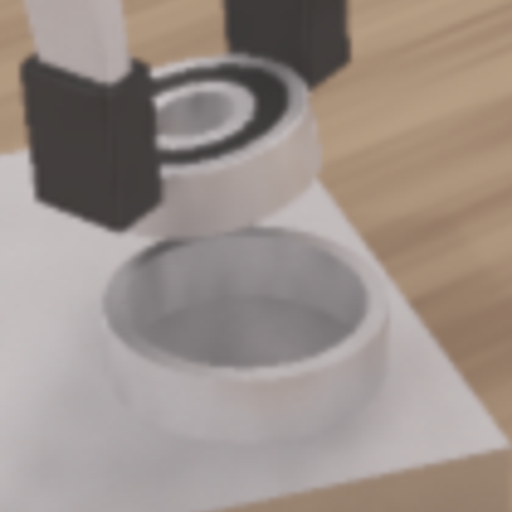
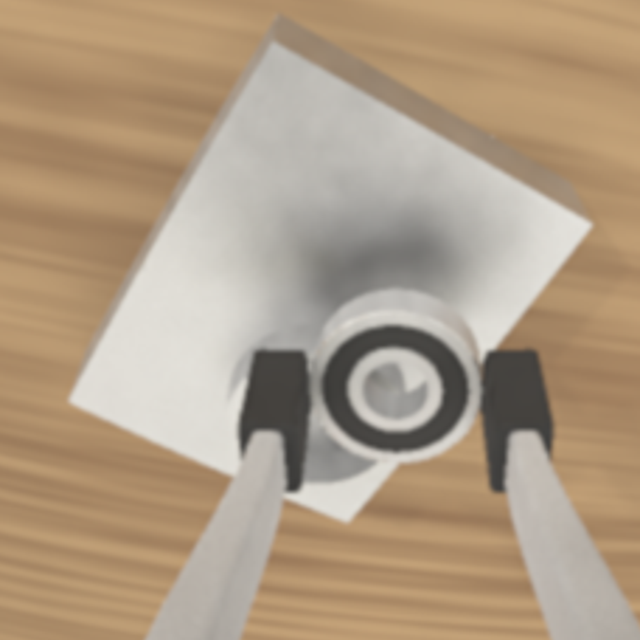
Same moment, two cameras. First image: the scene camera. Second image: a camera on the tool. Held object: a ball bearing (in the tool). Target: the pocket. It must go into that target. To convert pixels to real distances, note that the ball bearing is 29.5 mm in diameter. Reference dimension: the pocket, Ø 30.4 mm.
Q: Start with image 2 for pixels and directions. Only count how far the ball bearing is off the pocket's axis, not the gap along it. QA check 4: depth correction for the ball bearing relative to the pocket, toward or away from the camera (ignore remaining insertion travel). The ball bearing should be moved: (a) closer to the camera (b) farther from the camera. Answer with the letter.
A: b

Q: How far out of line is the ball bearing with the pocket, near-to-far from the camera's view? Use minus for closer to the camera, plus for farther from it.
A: -17.4 mm

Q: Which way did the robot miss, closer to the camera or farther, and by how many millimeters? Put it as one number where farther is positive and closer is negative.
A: -17.4 mm

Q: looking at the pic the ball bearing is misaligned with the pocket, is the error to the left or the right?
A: to the right

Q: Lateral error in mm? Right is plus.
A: 15.3 mm

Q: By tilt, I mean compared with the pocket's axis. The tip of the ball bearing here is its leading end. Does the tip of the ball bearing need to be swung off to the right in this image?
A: No.

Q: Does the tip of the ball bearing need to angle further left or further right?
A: Further left

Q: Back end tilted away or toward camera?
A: toward

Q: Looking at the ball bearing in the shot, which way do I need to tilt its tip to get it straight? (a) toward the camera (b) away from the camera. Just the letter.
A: a

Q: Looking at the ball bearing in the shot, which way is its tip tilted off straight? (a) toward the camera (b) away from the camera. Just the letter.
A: b
